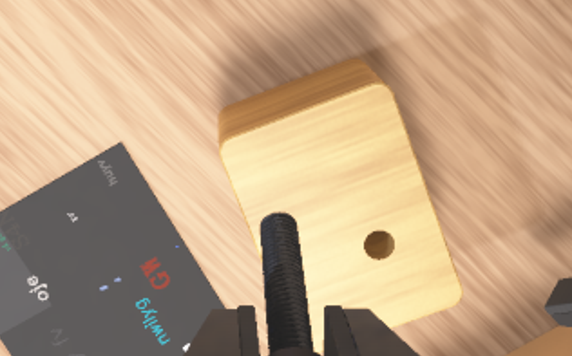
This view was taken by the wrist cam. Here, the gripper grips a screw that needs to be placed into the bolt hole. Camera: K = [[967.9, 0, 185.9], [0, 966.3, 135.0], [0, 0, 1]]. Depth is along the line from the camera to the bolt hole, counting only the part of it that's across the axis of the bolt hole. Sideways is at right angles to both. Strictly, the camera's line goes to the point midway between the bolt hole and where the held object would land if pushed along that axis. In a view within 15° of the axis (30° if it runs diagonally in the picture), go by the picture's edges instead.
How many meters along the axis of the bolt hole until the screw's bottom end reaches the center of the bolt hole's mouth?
0.0533 m
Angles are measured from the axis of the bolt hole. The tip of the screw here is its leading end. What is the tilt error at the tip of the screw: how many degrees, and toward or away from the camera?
18° toward the camera
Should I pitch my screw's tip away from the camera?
Yes.
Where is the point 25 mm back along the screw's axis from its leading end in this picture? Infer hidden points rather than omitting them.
(290, 341)
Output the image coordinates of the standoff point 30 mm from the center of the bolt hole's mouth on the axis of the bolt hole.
(407, 300)
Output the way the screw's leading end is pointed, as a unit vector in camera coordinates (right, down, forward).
[0.02, -0.53, 0.85]
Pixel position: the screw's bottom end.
(278, 226)
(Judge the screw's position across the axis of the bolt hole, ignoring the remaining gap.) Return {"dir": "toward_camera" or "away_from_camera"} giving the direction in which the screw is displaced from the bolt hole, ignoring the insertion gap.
{"dir": "toward_camera"}
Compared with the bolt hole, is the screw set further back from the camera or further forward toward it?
Further forward
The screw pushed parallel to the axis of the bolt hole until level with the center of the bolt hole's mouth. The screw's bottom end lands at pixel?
(261, 145)
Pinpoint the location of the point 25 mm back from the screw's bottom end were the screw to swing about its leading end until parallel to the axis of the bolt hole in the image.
(291, 287)
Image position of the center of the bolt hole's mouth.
(379, 245)
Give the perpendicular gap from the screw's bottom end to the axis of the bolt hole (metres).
0.0333 m
